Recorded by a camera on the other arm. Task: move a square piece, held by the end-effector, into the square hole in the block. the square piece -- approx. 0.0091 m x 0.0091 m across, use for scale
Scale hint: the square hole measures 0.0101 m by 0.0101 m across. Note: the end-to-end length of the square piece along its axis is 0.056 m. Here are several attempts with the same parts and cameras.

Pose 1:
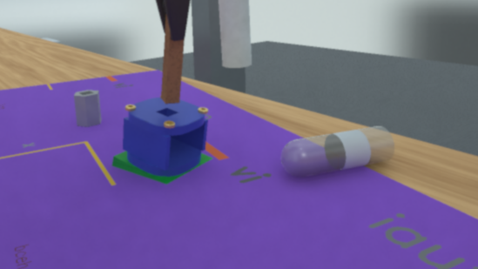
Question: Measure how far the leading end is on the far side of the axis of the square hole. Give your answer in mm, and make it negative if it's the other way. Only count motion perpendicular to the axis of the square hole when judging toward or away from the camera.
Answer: 1.4

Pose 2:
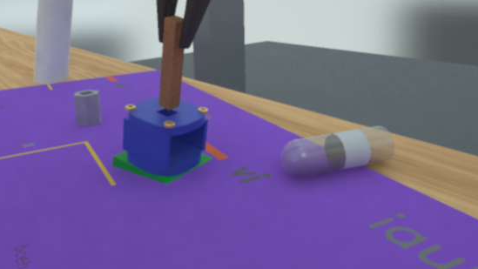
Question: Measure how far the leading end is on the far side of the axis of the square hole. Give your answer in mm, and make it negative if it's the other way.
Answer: 4.2

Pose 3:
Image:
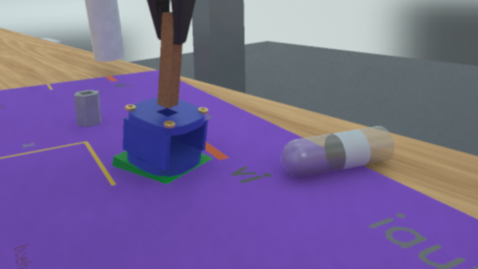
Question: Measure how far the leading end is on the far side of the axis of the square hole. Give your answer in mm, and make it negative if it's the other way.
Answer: 0.0

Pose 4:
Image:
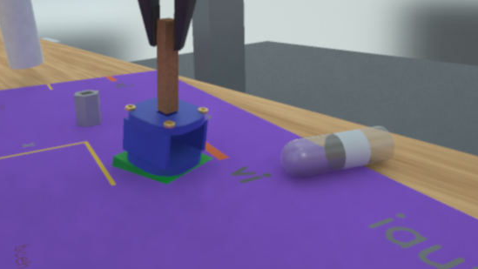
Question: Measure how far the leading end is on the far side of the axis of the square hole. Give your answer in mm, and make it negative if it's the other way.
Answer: 0.4

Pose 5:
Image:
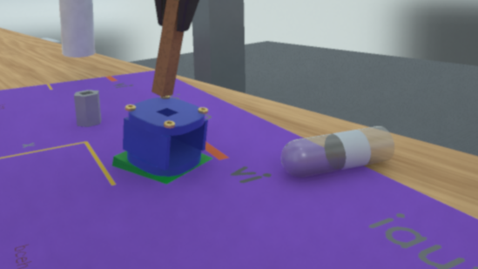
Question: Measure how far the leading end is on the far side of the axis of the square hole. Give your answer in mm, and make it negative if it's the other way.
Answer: -4.5

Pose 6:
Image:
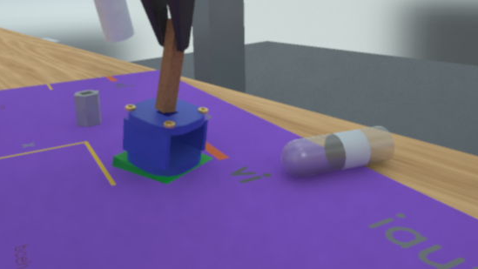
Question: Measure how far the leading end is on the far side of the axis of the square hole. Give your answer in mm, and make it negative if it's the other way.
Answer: 1.4

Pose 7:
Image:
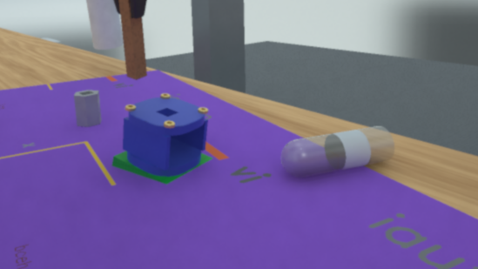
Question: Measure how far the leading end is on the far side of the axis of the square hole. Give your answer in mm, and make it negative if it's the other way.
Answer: 19.7

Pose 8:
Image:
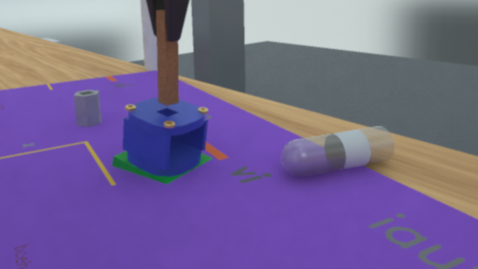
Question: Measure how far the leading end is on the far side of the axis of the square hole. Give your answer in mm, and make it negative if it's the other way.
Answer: 2.0
